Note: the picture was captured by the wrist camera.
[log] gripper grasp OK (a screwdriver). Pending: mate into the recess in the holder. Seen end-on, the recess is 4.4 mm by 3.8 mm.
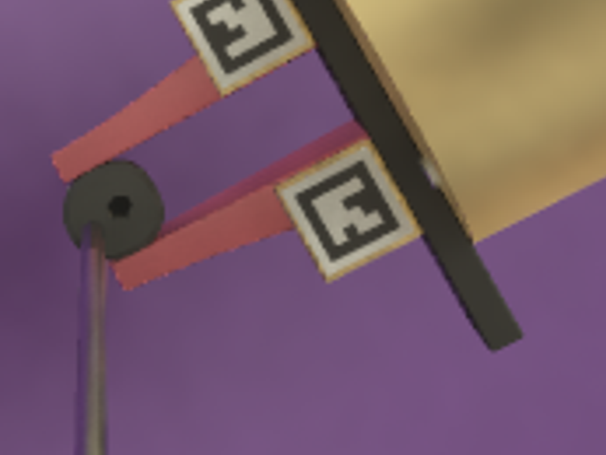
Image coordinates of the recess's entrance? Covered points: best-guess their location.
x=120, y=207

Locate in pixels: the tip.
x=93, y=229

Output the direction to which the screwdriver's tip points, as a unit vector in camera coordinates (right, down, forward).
[-0.01, -0.33, 0.94]

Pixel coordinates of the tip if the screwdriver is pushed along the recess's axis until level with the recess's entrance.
x=93, y=229

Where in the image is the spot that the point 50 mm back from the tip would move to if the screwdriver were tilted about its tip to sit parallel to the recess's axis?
x=90, y=276

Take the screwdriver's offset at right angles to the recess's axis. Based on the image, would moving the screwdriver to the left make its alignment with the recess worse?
Yes

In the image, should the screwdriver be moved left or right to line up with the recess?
Right

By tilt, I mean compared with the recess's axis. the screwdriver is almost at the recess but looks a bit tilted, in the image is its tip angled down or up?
its tip is angled up.

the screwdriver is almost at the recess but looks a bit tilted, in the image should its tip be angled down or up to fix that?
its tip should be angled down.

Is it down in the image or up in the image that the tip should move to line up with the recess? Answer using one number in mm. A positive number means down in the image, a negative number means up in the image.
-3.7

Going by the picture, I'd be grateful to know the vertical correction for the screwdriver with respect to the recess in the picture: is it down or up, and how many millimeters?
Up, 3.7 mm

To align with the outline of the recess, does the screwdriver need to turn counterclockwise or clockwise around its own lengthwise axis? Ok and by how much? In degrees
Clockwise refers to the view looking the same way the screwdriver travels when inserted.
Unclear from this view: probably between 4° clockwise and 31° counterclockwise. I'd look again from closer, or from another side.
